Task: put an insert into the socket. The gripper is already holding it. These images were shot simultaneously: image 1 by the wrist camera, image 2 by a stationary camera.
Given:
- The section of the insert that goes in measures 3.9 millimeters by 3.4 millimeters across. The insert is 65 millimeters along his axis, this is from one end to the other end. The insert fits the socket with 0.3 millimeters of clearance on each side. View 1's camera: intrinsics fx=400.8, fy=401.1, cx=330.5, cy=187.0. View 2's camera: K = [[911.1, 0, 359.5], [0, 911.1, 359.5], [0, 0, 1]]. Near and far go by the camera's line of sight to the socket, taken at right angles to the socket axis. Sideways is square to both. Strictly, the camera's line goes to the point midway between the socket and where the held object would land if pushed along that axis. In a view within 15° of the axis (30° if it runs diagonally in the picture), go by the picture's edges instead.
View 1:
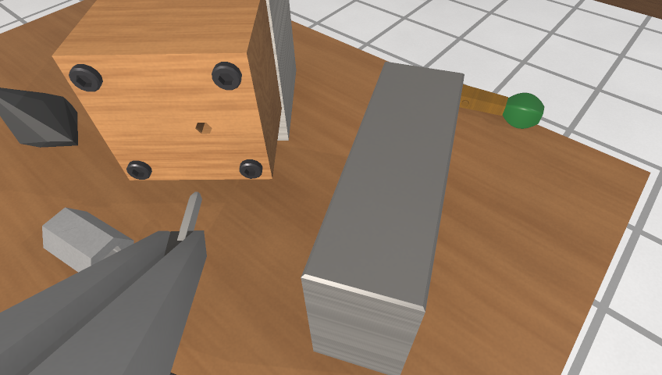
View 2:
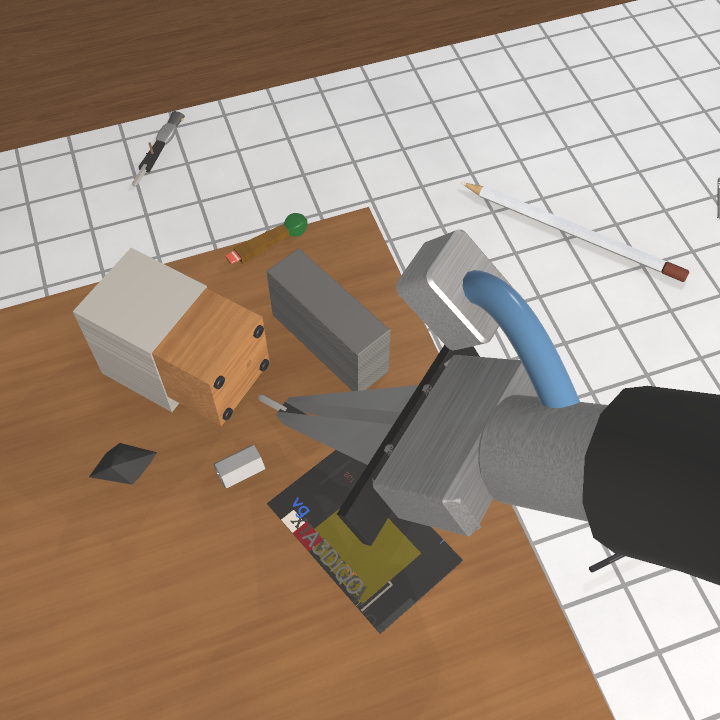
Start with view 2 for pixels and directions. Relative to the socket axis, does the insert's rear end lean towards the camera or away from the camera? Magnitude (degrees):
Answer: 0°
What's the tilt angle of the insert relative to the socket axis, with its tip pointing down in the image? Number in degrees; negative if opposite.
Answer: 0
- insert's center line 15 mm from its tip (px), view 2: [282, 409]
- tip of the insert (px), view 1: [197, 193]
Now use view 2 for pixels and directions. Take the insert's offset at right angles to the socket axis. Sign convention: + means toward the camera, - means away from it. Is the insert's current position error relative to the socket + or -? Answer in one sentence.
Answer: The error is -.
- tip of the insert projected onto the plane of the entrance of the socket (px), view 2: [246, 389]
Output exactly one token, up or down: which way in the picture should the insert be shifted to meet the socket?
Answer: up
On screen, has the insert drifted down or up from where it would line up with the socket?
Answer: Down
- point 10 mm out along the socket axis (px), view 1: [195, 155]
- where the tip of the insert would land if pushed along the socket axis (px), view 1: [202, 174]
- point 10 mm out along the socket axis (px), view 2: [265, 372]
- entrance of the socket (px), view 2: [248, 363]
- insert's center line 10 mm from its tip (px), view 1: [189, 221]
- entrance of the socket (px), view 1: [203, 128]
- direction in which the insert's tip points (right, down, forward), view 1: [0.01, -0.77, 0.64]
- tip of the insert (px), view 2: [258, 396]
